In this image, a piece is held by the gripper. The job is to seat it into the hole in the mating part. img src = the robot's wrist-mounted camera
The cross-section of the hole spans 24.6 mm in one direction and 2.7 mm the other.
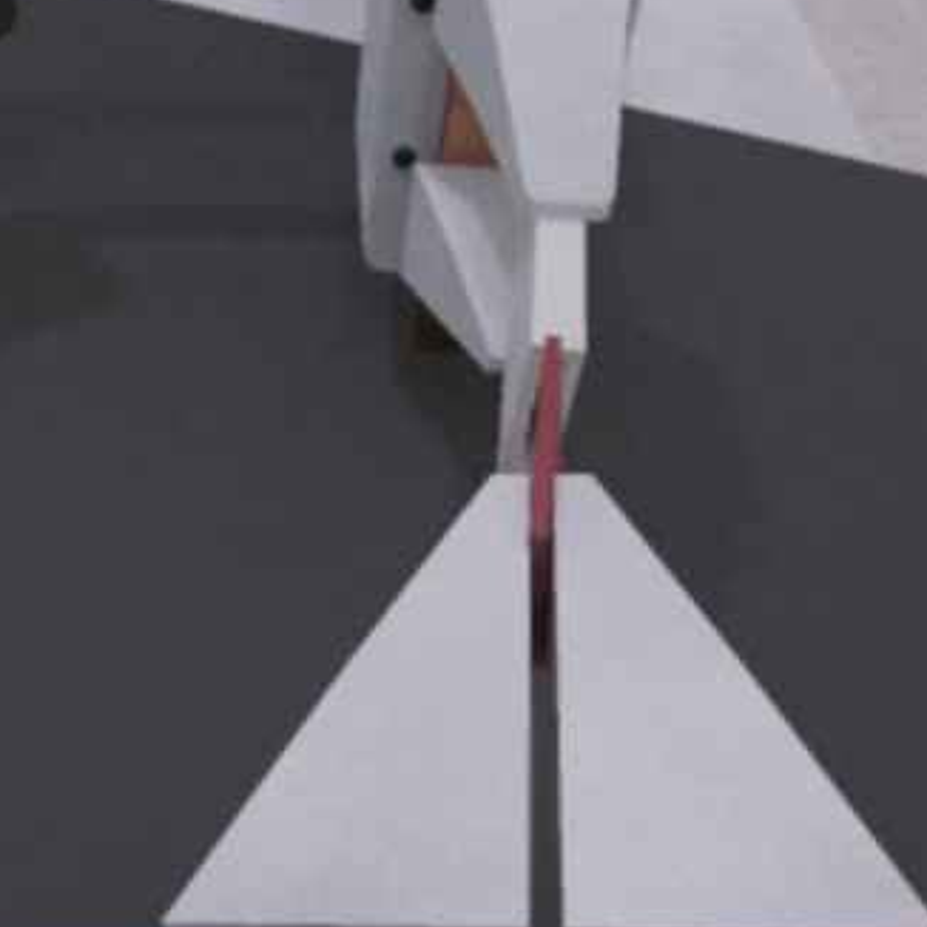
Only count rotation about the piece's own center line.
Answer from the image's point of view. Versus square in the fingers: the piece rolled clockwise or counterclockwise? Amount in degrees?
0°
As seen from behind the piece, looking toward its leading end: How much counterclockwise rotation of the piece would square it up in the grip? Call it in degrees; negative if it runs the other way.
0
